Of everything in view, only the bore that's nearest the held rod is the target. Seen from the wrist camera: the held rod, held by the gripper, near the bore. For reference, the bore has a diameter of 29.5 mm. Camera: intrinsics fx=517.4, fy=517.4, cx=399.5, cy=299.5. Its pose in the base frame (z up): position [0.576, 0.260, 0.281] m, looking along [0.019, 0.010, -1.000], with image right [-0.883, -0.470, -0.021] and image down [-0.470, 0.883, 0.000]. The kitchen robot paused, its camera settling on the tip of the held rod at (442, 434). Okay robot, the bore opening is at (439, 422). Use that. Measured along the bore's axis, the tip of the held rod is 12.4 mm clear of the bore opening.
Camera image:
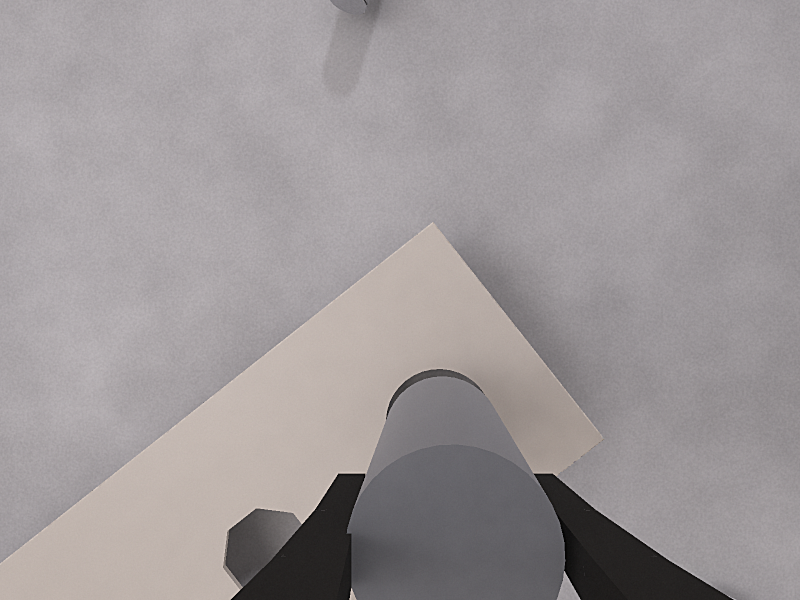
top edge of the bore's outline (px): (439, 369)
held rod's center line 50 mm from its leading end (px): (450, 517)
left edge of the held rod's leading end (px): (385, 433)
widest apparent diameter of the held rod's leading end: 116 px
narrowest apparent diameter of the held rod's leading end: 114 px
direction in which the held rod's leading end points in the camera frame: [0.06, 0.00, 1.00]
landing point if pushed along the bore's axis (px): (439, 422)
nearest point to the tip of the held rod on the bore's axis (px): (441, 434)
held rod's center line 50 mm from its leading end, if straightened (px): (462, 517)

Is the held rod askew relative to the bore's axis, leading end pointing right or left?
right

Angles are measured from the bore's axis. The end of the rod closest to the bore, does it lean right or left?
It leans right.

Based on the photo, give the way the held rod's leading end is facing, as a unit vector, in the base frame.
[-0.03, -0.02, -1.00]

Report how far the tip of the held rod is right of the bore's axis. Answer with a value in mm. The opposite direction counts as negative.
0

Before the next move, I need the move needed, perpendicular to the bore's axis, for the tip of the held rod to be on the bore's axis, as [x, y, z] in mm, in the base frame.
[0.2, 0.1, 0.0]

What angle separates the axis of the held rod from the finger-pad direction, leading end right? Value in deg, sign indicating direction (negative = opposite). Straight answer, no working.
3

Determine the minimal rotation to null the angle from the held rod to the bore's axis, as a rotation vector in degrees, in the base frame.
[1, -2, 0]
